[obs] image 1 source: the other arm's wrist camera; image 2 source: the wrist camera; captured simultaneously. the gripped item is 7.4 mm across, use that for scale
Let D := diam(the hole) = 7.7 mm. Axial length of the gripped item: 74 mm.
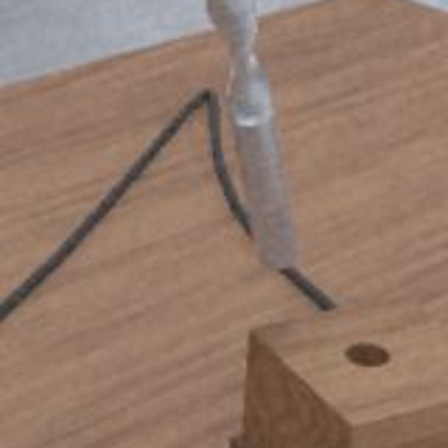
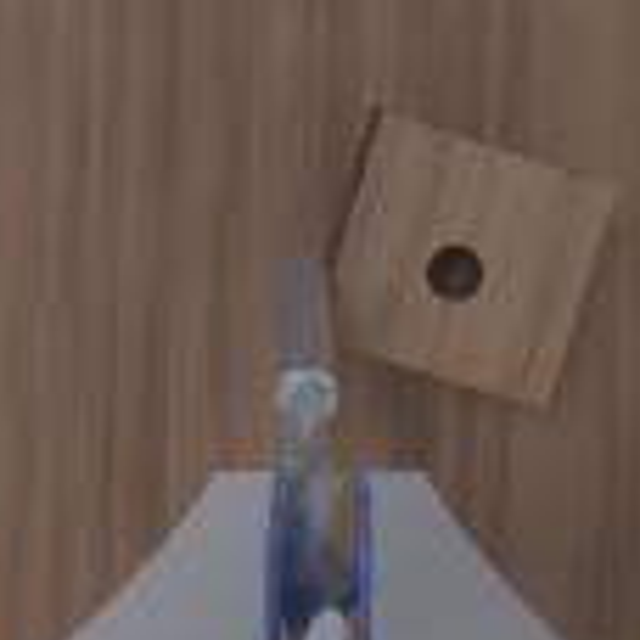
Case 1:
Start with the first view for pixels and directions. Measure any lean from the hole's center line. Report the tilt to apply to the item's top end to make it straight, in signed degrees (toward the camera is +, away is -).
-18°
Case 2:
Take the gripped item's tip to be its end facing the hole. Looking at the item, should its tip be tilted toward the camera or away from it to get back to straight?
toward
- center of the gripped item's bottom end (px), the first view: (279, 257)
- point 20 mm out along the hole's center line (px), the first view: (379, 248)
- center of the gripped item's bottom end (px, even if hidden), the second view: (294, 274)
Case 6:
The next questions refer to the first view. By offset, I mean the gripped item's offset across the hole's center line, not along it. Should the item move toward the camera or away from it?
toward
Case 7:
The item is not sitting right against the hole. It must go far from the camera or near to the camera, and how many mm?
Near to the camera, by 13.6 mm.
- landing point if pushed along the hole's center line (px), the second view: (296, 269)
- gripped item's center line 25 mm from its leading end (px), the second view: (302, 366)
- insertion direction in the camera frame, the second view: [-0.03, -0.06, 1.00]
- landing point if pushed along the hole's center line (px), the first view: (275, 306)
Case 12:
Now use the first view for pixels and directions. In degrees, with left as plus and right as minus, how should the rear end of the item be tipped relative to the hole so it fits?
-11°
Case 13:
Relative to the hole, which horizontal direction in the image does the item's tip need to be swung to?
Left
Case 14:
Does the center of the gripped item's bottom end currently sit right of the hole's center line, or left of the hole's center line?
left
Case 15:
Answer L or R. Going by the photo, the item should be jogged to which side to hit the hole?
R
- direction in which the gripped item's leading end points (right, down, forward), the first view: [0.16, 0.66, 0.74]
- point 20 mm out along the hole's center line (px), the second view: (468, 283)
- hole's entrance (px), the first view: (367, 354)
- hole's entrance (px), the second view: (454, 273)
